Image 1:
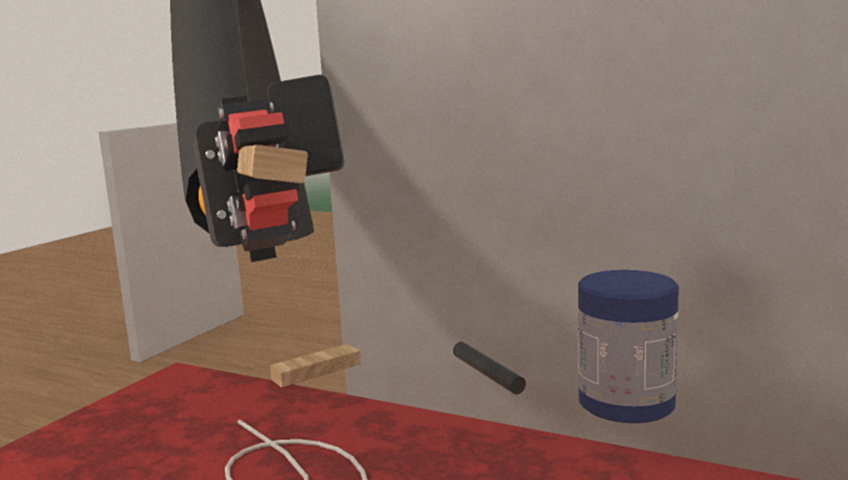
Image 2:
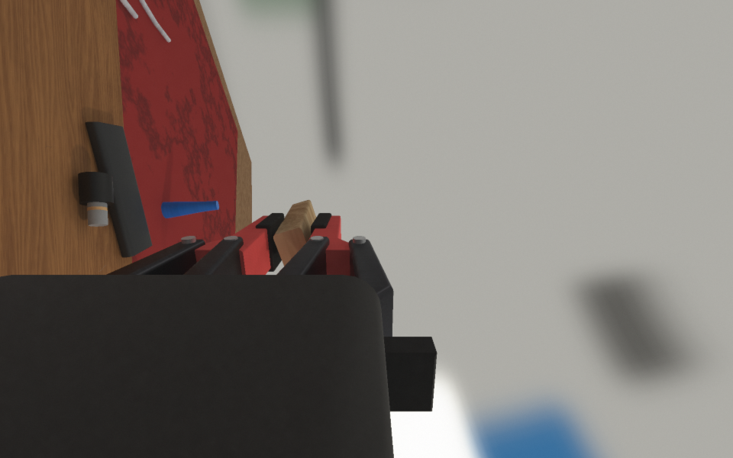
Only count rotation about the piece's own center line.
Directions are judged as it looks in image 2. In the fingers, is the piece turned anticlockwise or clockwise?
anticlockwise
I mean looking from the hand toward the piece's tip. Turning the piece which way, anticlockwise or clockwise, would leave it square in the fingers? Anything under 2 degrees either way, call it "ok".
clockwise
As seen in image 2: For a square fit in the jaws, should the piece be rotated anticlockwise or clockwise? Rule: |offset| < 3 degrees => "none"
clockwise
